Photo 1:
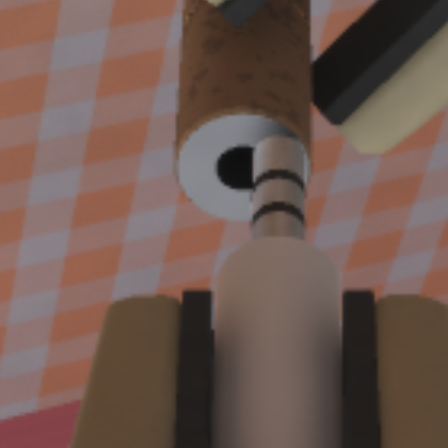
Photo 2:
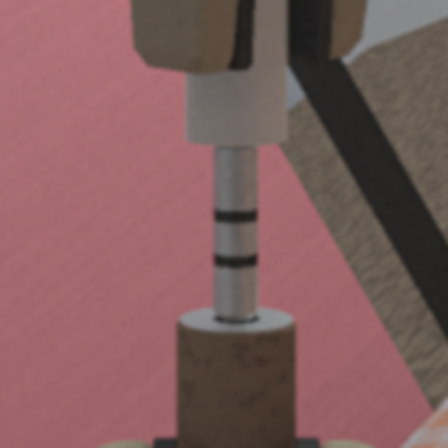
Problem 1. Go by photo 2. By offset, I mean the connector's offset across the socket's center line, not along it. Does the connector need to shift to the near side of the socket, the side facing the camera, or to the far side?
far
